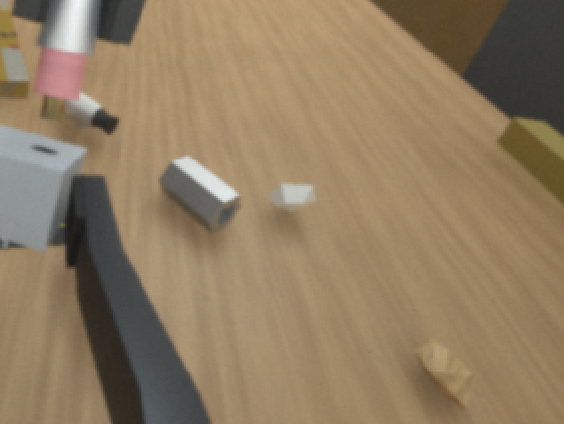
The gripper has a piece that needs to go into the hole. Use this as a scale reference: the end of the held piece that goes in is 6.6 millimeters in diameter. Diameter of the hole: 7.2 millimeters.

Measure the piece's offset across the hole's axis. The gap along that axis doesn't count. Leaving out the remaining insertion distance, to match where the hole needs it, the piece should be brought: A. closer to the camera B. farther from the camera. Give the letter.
A
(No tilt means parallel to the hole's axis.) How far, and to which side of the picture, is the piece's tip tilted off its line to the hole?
2° to the right
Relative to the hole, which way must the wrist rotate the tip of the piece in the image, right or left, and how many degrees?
Left, 2 degrees
